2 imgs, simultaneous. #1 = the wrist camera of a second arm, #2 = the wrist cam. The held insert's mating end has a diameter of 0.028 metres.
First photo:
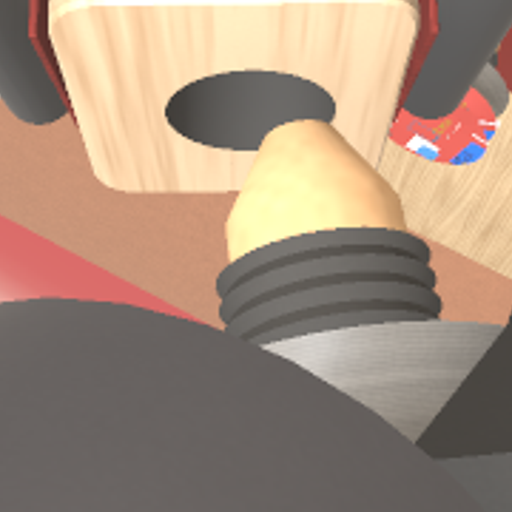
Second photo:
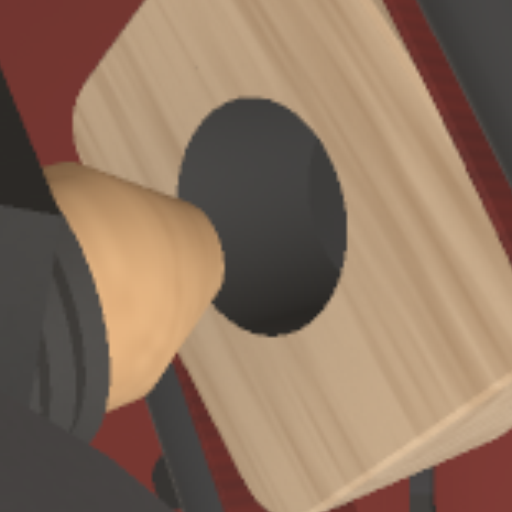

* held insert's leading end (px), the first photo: [299, 139]
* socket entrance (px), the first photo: [250, 113]
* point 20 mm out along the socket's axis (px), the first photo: [253, 226]
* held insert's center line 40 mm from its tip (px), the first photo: [340, 374]
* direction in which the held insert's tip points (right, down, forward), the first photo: [-0.13, -0.89, 0.44]
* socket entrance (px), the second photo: [256, 217]
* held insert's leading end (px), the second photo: [189, 251]
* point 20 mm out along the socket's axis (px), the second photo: [121, 241]
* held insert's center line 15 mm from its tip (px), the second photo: [86, 285]
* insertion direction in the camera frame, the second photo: [0.73, -0.18, 0.67]
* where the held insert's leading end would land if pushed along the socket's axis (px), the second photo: [217, 246]
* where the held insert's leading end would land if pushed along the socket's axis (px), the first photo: [298, 115]
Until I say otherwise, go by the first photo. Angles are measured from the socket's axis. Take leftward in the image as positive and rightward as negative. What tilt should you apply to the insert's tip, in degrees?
-6°
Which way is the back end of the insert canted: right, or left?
It's canted right.
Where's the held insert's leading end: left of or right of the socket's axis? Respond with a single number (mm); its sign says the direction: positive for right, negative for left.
7.9
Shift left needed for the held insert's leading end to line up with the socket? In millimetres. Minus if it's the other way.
7.9
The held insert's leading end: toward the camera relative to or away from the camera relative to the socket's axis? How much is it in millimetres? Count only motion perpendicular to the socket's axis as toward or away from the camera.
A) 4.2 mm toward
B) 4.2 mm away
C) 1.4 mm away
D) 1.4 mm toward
C
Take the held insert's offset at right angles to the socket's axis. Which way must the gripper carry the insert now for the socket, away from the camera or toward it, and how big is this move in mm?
Toward the camera, 1.4 mm.
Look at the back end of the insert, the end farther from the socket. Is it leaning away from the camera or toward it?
Toward it
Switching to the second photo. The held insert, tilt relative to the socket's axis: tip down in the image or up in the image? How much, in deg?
up, 6°
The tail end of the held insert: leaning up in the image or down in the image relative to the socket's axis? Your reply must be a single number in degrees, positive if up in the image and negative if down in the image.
-6
